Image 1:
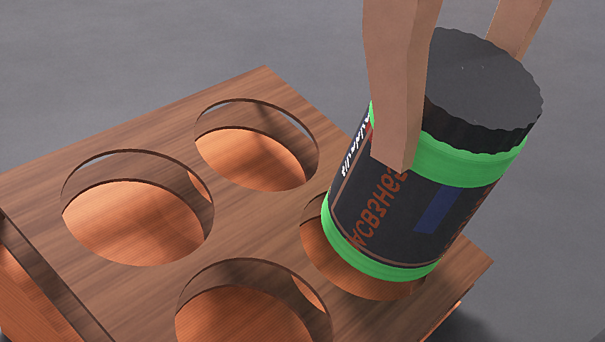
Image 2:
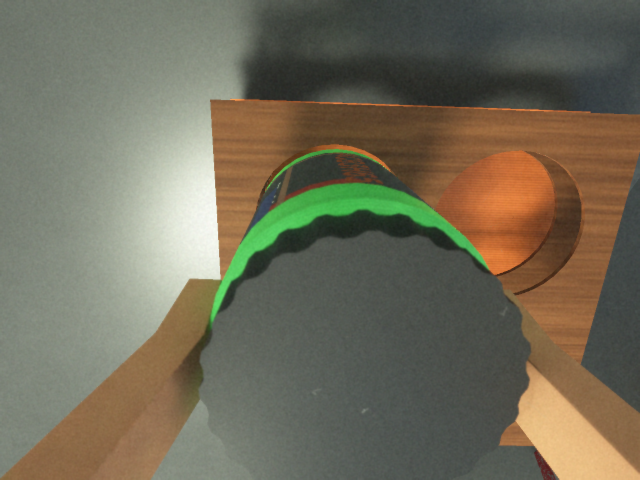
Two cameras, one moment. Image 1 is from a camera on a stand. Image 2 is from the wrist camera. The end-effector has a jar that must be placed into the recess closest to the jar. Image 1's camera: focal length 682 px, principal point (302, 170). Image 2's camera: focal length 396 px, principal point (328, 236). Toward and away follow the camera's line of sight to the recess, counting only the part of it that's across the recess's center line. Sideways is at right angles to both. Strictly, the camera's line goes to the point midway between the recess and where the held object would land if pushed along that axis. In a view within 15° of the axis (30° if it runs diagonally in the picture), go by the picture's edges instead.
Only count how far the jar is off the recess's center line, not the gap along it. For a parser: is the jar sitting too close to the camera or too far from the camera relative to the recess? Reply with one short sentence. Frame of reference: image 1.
It is too close to the camera.

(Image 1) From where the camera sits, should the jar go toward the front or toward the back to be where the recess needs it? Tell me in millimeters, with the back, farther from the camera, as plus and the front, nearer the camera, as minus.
+0.8 mm

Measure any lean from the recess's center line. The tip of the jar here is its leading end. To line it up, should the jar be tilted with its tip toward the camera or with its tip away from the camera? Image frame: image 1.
Tilt it 2° with its tip toward the camera.

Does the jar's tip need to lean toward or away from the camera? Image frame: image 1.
It needs to lean toward the camera.

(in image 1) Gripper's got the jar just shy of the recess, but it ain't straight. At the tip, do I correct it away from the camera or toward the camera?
Toward

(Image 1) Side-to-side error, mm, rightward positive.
3.1 mm

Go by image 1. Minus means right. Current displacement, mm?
-3.1 mm

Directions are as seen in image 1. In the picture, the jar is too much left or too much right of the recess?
Too much right
